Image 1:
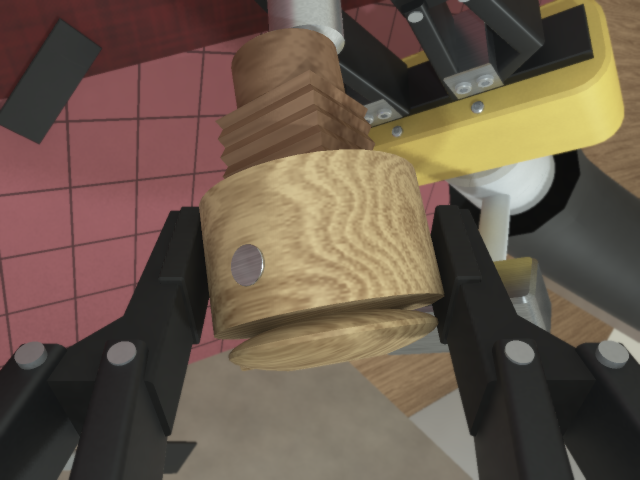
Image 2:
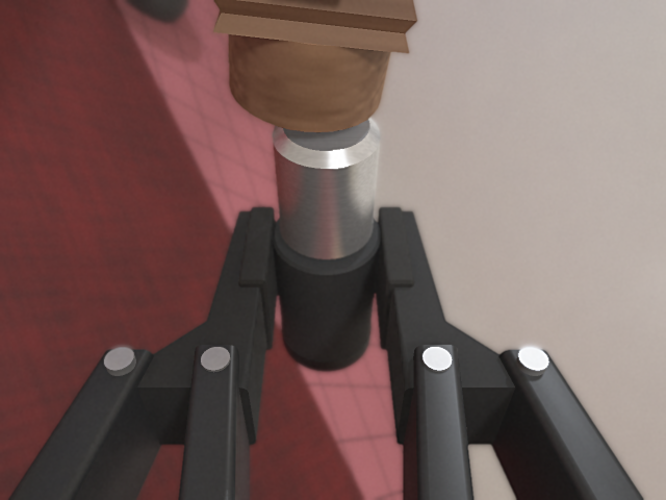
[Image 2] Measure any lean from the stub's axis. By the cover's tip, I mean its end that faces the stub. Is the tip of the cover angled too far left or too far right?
Too far left
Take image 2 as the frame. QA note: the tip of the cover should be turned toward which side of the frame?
Right
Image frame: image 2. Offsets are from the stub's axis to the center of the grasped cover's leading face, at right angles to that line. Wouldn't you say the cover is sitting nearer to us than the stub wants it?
No
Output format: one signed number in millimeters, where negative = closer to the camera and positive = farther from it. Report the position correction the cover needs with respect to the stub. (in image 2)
-5.8
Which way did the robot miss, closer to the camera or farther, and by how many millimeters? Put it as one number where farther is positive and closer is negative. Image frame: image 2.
+5.8 mm
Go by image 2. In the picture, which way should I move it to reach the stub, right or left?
right
